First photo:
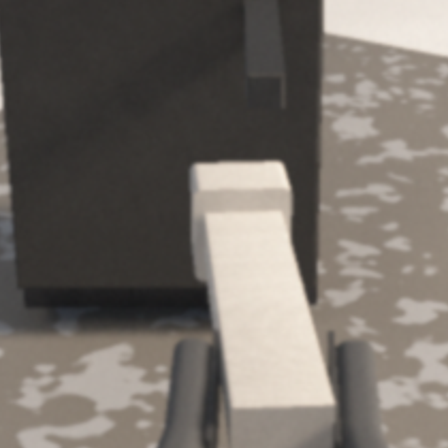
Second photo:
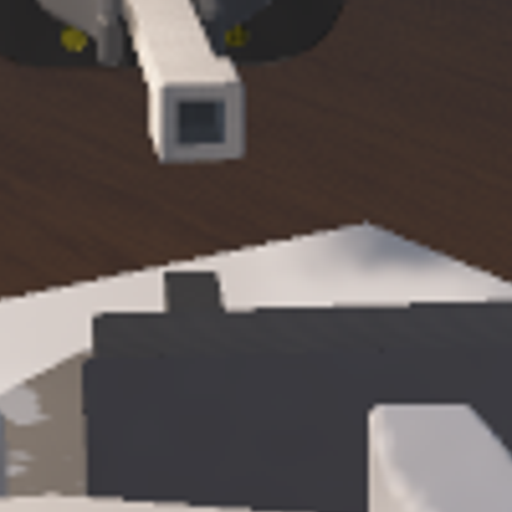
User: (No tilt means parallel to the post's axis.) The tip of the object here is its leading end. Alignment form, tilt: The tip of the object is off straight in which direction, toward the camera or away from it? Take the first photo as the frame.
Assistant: The tip is off straight by 3° away from the camera.

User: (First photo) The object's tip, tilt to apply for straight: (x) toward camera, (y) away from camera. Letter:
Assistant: x

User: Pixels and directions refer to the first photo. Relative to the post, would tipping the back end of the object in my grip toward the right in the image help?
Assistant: No

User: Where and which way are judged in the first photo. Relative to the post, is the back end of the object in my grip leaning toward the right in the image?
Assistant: Yes

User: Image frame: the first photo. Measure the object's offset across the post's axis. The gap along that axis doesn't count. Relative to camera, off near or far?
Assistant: Near

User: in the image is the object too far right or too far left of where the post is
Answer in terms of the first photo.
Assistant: too far left

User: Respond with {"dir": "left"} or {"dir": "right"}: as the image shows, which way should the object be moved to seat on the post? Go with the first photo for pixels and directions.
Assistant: {"dir": "right"}

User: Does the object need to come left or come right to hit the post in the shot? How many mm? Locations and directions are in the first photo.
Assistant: Right, 5.1 mm
